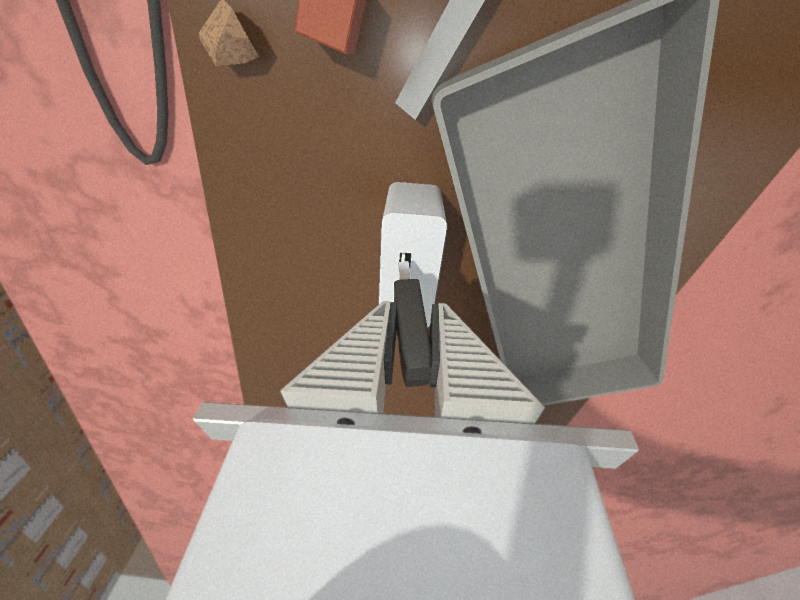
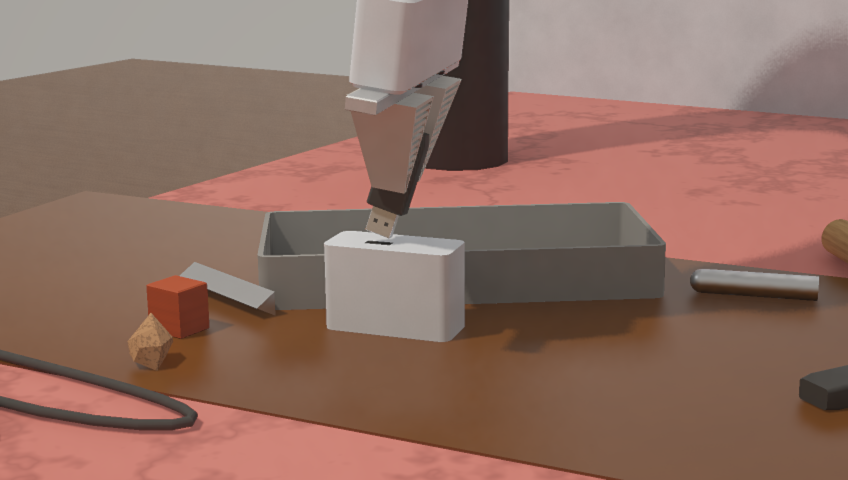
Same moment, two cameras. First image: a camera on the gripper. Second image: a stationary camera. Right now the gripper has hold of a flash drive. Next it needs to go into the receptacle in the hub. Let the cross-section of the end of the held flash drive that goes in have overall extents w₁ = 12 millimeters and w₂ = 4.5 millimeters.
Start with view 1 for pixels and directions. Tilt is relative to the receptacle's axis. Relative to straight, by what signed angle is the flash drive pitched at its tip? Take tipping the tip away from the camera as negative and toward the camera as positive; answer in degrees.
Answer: +17°

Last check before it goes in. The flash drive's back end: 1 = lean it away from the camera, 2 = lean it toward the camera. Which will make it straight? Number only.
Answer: 2

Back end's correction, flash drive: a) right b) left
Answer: b
